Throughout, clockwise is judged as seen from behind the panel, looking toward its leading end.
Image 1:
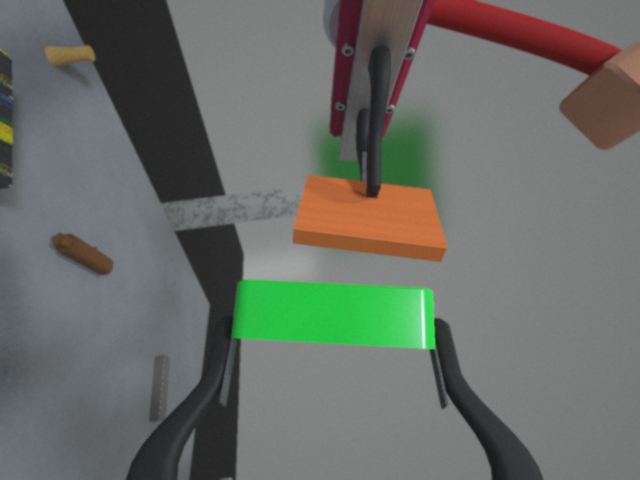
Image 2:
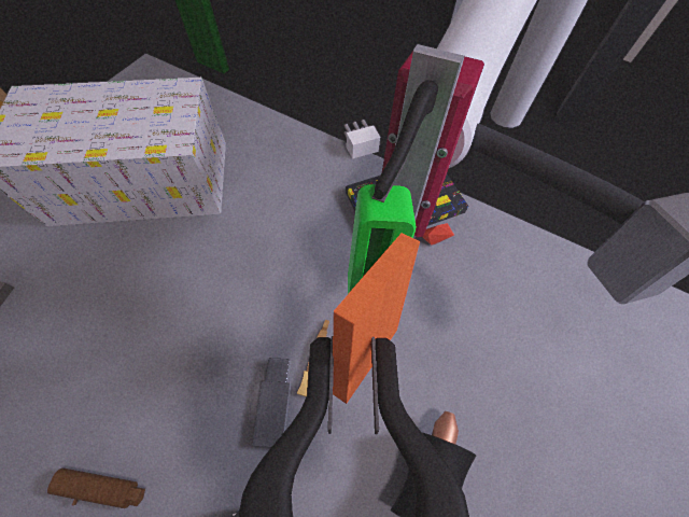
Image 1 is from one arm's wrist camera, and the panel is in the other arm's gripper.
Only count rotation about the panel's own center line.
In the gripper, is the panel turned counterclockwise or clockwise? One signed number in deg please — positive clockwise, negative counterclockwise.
2

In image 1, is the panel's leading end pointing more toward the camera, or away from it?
toward

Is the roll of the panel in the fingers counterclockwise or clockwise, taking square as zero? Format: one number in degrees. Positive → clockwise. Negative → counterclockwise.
2
